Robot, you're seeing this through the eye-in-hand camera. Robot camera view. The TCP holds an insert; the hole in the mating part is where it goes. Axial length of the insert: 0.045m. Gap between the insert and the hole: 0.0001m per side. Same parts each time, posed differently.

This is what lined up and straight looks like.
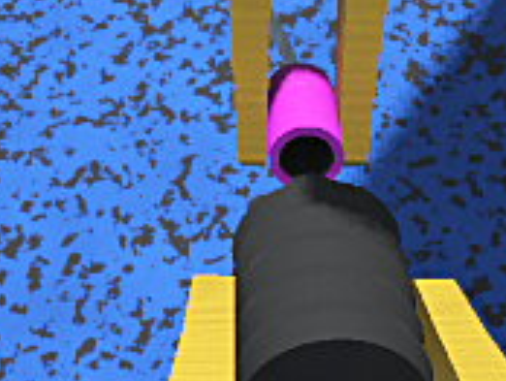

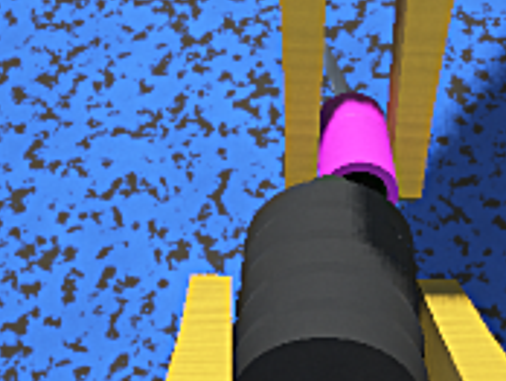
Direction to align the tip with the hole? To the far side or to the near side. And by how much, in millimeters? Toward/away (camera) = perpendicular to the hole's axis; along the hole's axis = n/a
far side, 1.8 mm

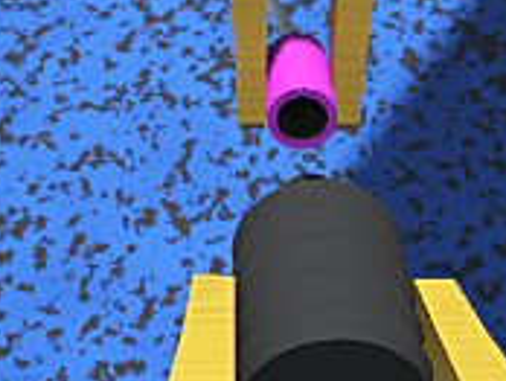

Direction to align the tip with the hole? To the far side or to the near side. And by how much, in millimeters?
far side, 0.1 mm

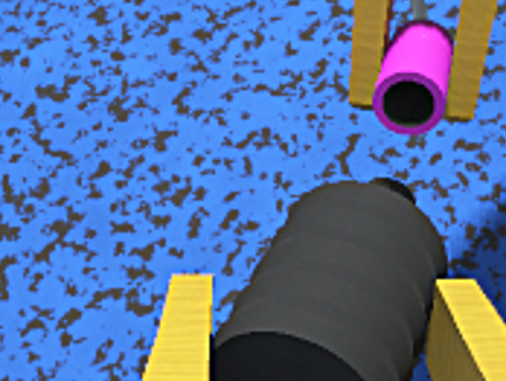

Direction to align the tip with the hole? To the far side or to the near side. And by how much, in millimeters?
near side, 4.0 mm

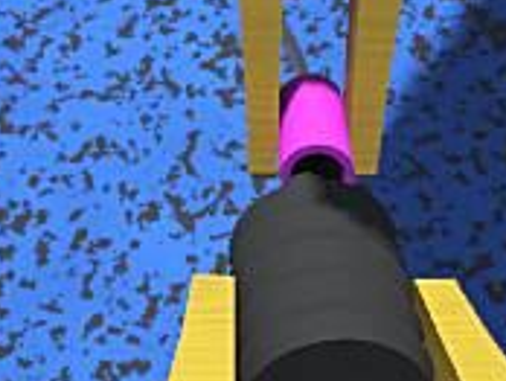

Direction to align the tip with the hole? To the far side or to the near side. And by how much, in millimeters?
far side, 4.6 mm

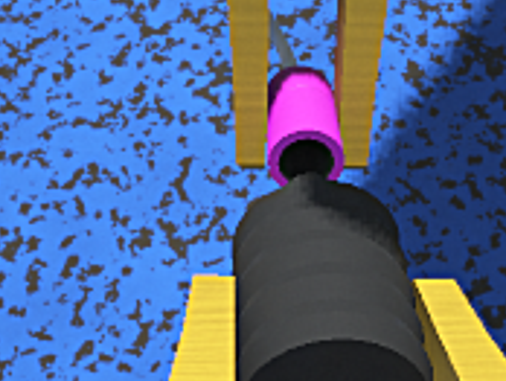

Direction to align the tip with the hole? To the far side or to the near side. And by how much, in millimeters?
0.0 mm
